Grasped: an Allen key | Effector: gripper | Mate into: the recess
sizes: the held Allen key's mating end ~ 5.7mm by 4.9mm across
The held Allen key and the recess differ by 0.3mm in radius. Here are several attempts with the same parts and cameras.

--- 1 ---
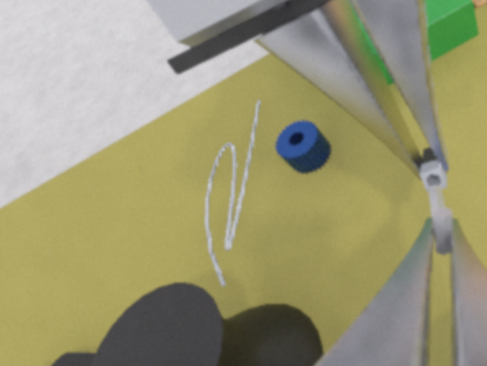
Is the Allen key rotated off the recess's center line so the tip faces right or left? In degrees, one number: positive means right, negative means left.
-6
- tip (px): (434, 190)
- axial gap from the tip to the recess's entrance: 5.5 mm

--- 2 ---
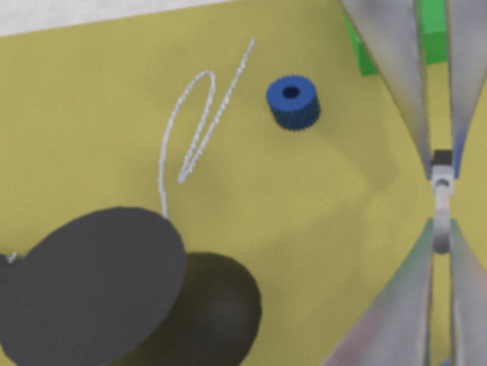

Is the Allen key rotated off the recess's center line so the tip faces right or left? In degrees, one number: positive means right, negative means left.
0
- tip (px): (442, 190)
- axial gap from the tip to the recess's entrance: 4.3 mm

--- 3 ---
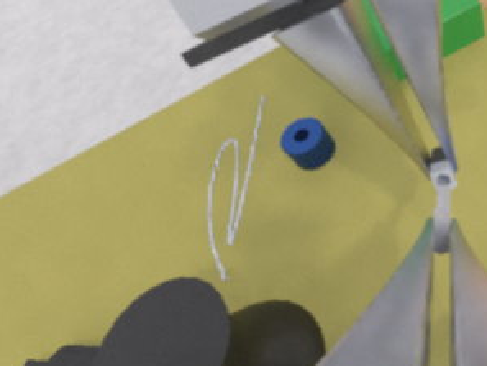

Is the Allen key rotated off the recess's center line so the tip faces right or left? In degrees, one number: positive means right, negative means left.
1
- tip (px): (444, 191)
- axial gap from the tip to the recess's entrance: 5.8 mm

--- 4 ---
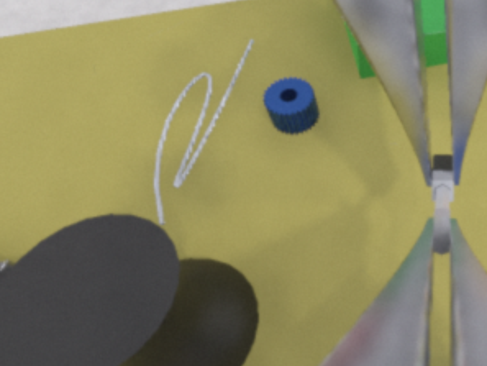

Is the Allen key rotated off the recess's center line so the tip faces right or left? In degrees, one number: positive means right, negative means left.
0
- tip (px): (442, 190)
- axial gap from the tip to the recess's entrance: 0.2 mm

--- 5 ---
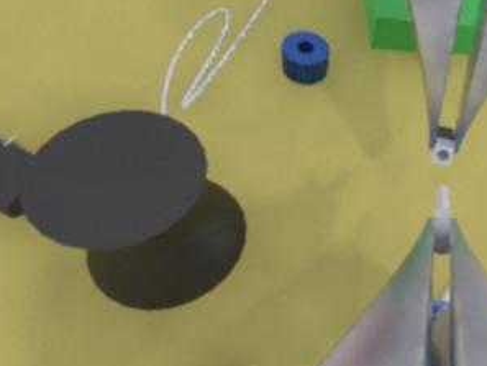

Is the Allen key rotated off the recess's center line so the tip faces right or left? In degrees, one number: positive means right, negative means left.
0
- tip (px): (442, 190)
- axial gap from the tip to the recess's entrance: 28.3 mm

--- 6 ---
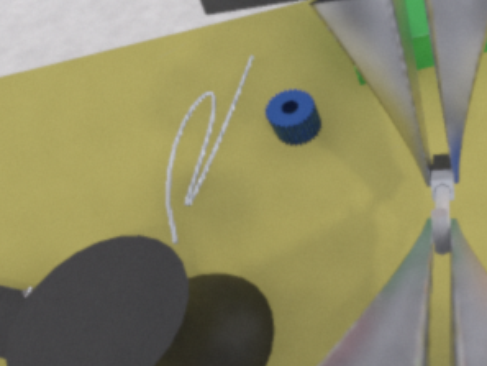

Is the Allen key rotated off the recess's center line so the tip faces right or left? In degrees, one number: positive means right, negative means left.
0
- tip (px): (442, 190)
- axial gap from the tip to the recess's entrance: 0.1 mm

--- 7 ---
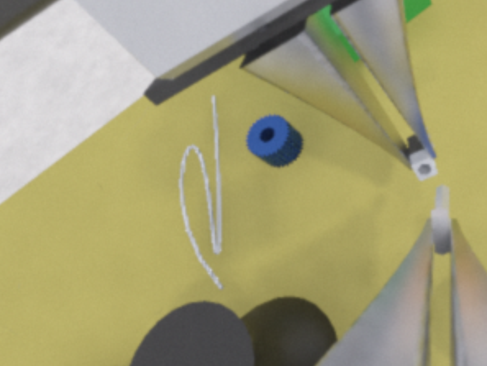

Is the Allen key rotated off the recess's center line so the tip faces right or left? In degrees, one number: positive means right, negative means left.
8
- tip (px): (442, 190)
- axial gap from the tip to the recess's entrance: 18.1 mm

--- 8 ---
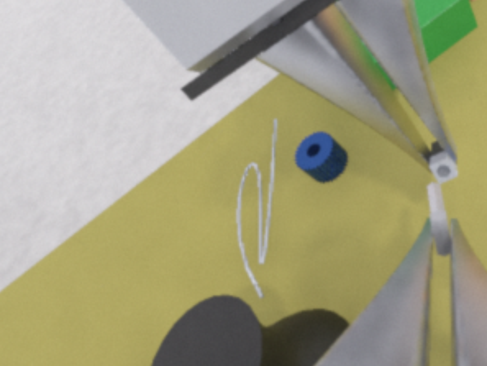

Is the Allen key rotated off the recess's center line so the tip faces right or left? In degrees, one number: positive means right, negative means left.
-7
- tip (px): (434, 187)
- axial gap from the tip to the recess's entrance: 11.5 mm
